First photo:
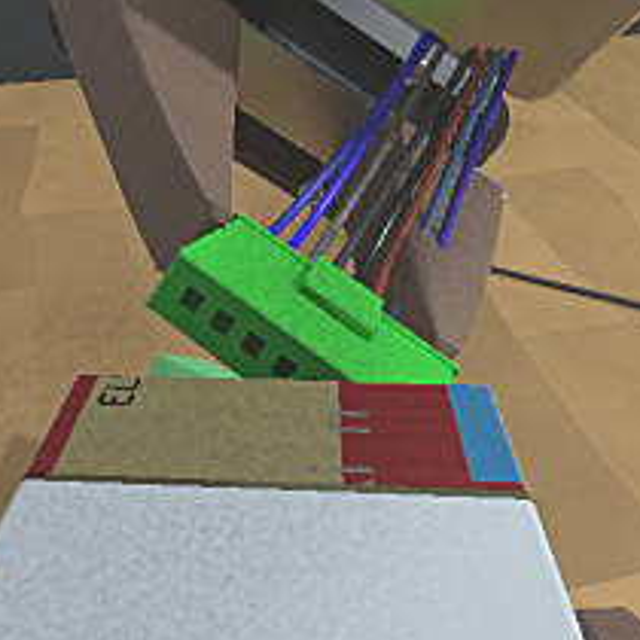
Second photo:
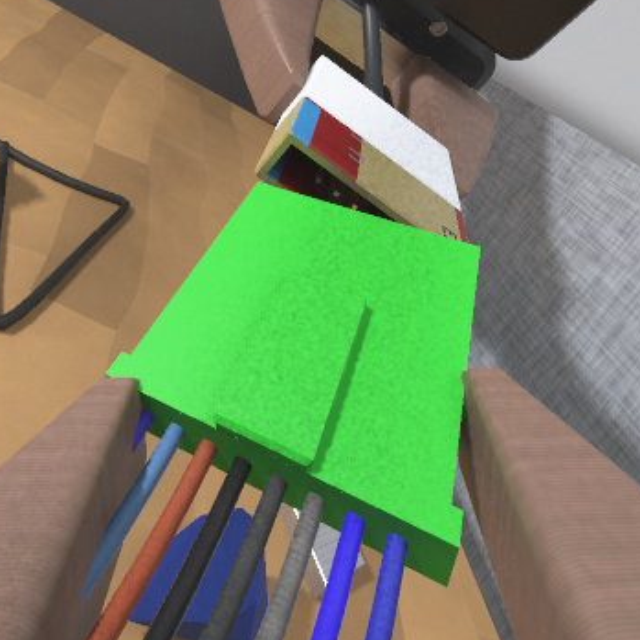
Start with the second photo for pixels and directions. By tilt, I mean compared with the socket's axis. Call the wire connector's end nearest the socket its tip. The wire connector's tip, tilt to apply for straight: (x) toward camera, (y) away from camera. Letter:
y
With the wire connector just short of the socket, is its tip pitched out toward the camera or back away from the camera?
Out toward the camera
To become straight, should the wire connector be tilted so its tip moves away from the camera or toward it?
It should be tilted so its tip moves away from the camera.
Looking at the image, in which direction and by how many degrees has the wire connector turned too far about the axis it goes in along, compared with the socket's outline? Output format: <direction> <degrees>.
counterclockwise 33.2
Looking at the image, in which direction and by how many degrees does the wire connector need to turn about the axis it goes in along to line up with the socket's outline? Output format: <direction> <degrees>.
clockwise 33.2
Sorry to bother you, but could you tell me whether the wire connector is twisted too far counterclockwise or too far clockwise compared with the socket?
Counterclockwise
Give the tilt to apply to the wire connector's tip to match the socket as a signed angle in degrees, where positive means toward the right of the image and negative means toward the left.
-12.6°
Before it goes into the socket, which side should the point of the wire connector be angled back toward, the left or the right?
It should be angled back toward the left.
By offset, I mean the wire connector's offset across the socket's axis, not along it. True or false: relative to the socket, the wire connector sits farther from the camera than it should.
False
